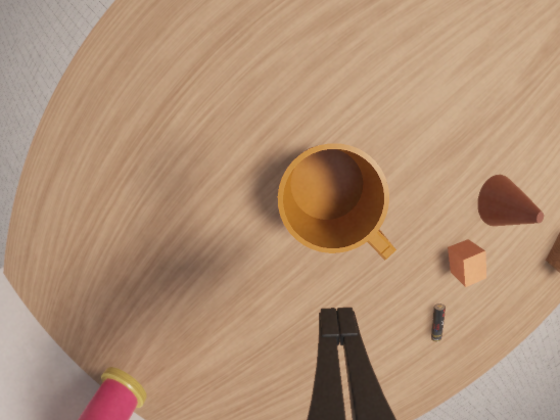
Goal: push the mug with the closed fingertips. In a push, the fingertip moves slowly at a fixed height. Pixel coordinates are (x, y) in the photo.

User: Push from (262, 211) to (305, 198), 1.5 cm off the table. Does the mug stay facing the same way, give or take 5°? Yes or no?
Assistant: Yes
